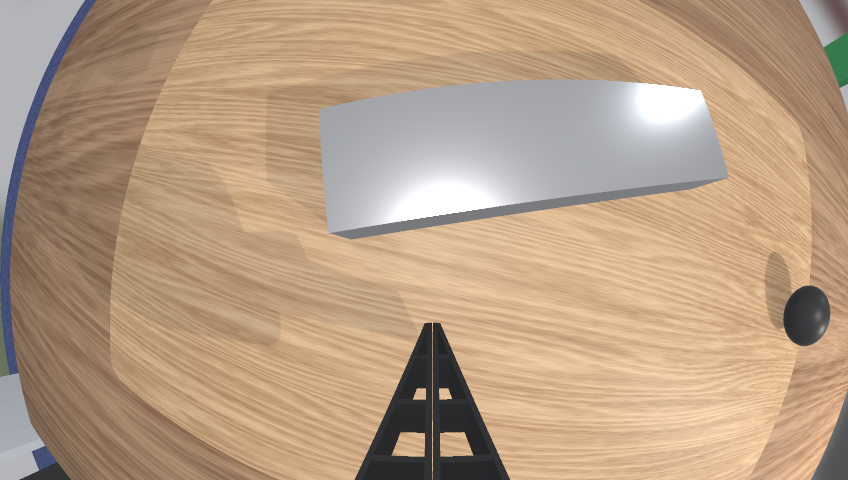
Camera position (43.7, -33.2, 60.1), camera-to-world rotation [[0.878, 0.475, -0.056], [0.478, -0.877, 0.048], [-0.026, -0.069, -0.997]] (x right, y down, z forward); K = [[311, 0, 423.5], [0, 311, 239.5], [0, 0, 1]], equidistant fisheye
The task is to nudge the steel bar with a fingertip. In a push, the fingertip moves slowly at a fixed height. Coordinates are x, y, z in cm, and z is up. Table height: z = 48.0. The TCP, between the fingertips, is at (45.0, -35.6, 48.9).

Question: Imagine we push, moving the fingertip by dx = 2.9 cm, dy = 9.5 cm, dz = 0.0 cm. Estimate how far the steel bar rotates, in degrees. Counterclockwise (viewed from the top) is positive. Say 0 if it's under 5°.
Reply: 10
